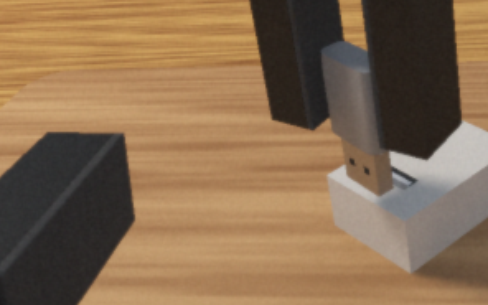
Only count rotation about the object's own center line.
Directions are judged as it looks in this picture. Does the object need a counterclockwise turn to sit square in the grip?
Yes
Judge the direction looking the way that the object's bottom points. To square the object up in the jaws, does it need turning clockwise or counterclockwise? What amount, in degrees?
Counterclockwise, 18°
